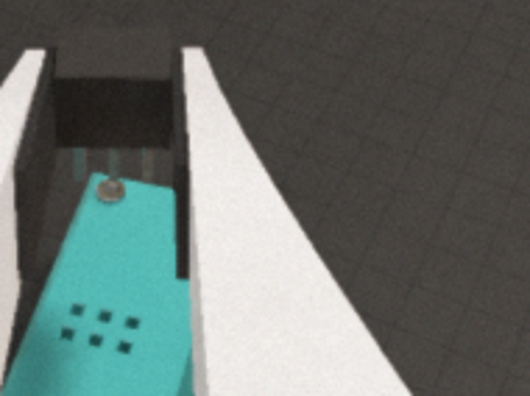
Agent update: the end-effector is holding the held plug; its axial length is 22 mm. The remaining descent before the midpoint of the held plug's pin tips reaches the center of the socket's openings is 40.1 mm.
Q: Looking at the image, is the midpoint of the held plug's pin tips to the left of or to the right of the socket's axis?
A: Right

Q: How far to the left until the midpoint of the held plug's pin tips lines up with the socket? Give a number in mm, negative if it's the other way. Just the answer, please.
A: 3.7

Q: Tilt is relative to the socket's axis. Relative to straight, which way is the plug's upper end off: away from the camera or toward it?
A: Its upper end is off away from the camera.

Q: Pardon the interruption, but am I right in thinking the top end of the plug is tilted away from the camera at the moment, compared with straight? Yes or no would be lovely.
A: Yes

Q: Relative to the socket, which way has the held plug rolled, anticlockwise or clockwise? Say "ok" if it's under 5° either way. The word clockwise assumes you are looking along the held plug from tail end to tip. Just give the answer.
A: Anticlockwise

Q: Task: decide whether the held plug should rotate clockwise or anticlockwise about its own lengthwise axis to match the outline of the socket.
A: Clockwise
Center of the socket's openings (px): (99, 327)
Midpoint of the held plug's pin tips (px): (114, 166)
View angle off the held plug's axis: 45°
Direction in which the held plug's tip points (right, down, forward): [-0.01, 0.78, 0.63]
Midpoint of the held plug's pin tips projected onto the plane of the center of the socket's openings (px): (121, 321)
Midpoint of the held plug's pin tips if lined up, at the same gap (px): (89, 172)
